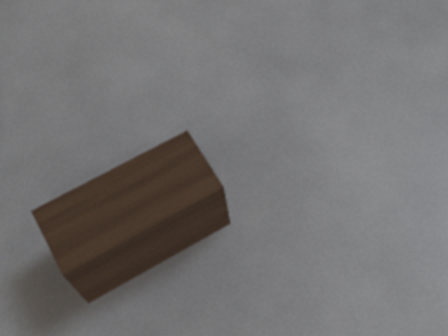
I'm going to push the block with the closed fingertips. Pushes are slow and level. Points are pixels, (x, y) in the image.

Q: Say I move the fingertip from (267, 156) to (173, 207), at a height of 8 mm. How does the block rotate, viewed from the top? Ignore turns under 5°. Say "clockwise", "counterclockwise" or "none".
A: none
